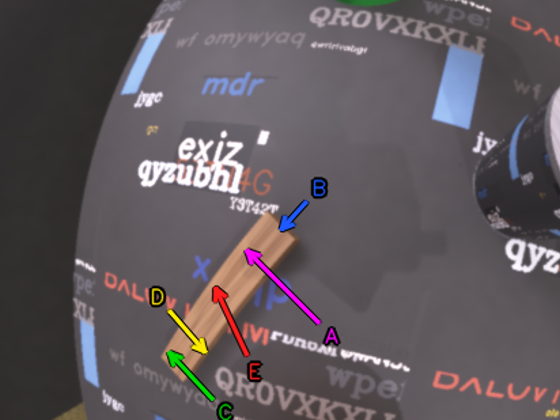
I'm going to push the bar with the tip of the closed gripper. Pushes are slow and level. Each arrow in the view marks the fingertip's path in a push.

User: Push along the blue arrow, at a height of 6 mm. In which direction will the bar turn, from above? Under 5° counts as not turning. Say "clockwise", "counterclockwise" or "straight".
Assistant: straight
